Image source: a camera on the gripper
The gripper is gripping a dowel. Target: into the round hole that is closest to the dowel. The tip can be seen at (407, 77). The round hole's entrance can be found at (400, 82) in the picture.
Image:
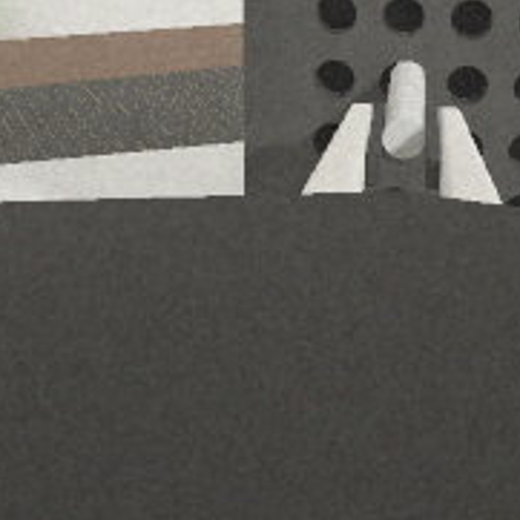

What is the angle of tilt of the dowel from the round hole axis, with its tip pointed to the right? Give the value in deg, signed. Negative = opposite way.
0
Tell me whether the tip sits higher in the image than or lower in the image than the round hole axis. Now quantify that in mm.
higher, 1 mm
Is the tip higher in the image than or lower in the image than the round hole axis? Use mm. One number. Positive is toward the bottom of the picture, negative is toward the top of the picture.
-1
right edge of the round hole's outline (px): (420, 83)
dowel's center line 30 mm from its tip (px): (404, 123)
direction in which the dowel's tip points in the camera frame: [0.08, -0.29, 0.95]
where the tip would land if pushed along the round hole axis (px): (407, 77)
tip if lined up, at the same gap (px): (400, 83)
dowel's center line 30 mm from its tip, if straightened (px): (405, 121)
